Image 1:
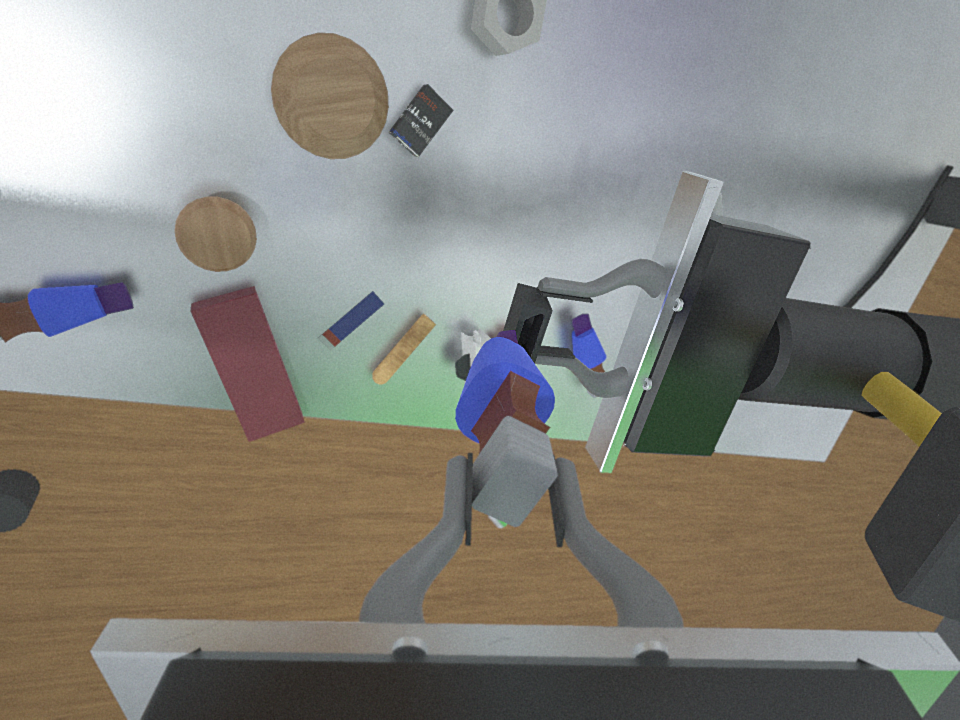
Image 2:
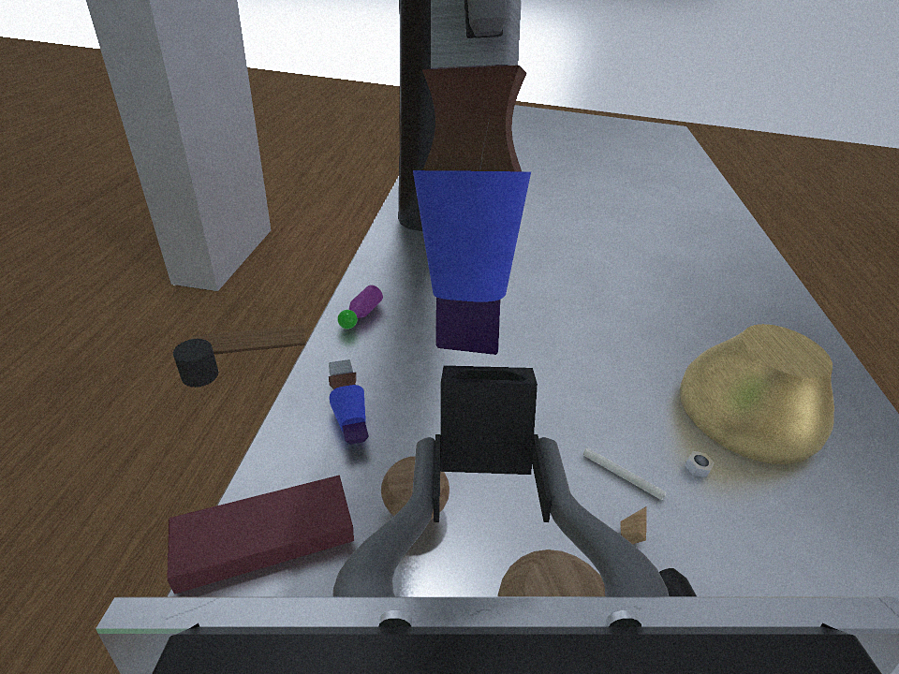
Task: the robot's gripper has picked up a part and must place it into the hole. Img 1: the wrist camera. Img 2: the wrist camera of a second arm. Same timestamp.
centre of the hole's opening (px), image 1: (528, 336)
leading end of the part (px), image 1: (497, 345)
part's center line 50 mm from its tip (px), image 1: (506, 421)
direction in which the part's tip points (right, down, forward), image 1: [-0.02, -0.42, 0.91]
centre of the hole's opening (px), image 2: (488, 374)
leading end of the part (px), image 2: (468, 348)
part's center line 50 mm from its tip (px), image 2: (473, 140)
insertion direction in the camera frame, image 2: [-0.01, 0.95, 0.31]
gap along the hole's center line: 2.9 mm
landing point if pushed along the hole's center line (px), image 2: (468, 359)
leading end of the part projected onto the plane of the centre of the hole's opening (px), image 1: (497, 342)
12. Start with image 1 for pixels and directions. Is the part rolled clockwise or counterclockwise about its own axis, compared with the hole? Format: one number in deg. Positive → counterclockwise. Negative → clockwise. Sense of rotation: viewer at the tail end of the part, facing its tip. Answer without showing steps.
-15
